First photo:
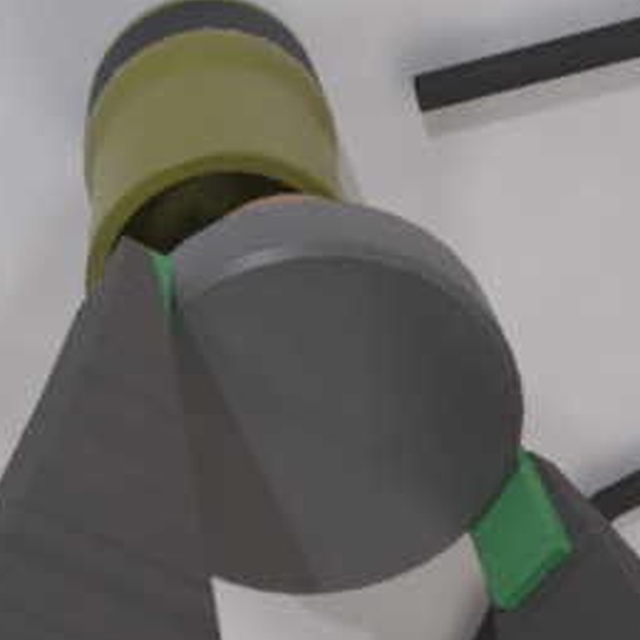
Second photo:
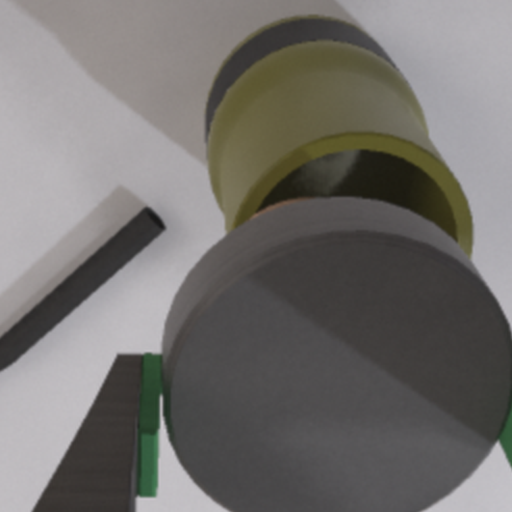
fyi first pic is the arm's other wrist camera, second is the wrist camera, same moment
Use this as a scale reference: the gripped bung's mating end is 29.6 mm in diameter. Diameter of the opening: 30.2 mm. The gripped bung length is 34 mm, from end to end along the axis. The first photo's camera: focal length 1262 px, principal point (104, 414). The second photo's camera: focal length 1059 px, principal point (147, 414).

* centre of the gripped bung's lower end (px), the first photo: (288, 291)
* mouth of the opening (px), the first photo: (225, 286)
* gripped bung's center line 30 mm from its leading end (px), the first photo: (309, 417)
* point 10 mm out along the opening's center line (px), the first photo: (229, 323)
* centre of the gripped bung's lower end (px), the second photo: (303, 281)
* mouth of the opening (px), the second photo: (350, 252)
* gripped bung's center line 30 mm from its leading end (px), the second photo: (334, 383)
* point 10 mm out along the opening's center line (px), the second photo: (360, 281)
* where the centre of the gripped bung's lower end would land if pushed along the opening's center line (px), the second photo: (302, 276)
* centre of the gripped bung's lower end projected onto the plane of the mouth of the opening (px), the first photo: (286, 285)
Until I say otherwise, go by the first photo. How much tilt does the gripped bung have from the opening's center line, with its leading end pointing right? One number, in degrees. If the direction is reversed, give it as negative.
1.3
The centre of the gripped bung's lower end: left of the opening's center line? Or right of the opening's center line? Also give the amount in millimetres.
right, 7 mm
